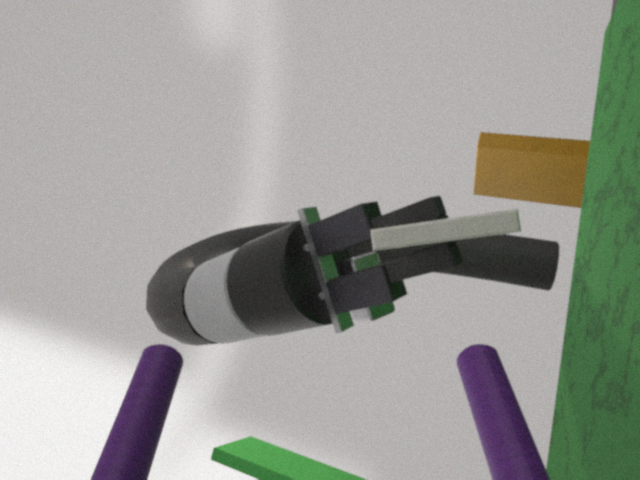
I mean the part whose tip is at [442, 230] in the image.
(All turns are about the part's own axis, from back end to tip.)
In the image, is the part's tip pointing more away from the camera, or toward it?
Toward
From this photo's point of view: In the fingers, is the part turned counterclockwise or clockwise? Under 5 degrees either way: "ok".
Clockwise
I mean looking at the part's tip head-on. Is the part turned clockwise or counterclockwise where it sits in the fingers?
Clockwise
